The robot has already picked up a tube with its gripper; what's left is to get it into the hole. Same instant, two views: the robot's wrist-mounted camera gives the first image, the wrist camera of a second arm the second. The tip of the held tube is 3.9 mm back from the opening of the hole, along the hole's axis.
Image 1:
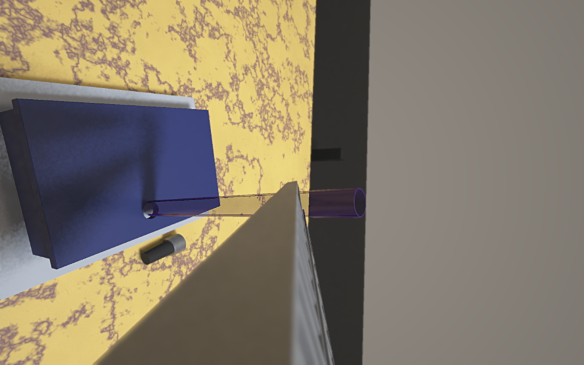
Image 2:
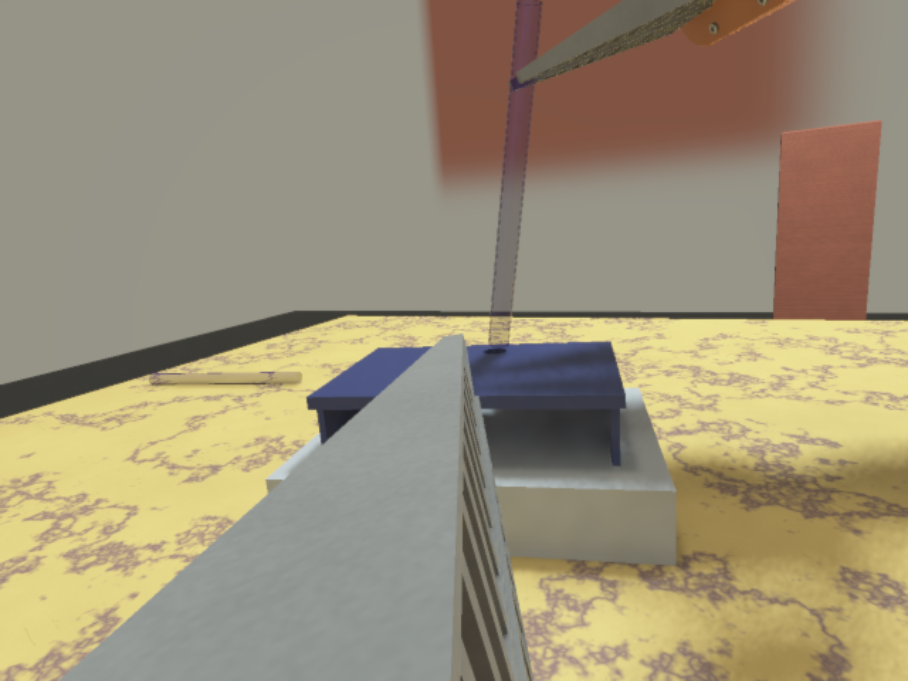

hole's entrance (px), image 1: [151, 210]
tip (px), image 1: [151, 208]
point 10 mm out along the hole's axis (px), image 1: [161, 211]
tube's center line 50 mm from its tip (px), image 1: [195, 207]
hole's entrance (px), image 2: [495, 351]
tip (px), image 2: [498, 344]
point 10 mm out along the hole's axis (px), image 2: [493, 331]
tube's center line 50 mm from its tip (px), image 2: [507, 244]
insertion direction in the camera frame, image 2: [0.08, 0.97, 0.21]
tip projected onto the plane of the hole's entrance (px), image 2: [498, 352]
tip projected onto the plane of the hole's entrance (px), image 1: [147, 207]
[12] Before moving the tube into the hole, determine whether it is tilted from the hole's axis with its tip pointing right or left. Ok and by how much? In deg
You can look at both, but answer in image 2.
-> left, 8 deg
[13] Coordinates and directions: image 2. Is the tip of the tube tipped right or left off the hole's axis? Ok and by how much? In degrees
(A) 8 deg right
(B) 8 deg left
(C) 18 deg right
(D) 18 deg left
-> B
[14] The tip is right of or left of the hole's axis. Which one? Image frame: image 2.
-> right
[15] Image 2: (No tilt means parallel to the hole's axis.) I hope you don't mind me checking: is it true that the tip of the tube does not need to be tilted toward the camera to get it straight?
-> No
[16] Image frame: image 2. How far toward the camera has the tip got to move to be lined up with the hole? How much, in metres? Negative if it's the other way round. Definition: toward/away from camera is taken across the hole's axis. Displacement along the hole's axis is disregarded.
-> -0.0026
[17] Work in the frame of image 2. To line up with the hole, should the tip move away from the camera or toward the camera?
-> away
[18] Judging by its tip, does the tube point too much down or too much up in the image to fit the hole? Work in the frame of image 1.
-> down
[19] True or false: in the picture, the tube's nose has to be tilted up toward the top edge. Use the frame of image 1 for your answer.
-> True
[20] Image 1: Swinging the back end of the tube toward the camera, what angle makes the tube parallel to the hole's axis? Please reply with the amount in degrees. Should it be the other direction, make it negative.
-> -11
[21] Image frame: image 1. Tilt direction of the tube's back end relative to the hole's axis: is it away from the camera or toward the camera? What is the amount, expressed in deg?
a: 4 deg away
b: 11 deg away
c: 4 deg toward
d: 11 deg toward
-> d
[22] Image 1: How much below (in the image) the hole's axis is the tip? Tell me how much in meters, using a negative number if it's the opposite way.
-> -0.0014
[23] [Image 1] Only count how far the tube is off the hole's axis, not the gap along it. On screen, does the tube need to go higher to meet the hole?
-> No
